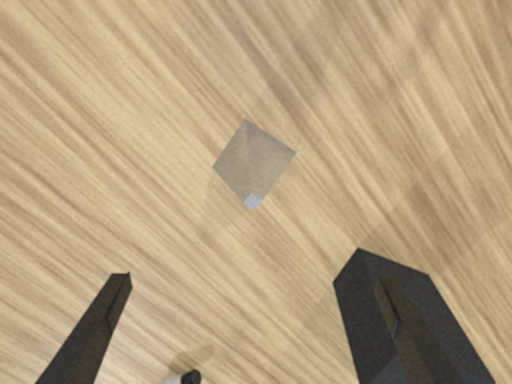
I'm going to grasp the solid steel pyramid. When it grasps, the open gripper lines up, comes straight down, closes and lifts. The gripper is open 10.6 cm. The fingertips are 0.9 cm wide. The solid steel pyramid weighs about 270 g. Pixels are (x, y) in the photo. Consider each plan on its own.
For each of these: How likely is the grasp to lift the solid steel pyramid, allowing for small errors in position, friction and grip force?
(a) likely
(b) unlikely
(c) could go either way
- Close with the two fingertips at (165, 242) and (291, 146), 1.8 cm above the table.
a
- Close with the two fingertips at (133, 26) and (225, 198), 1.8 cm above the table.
b
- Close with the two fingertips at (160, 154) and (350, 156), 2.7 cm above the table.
b
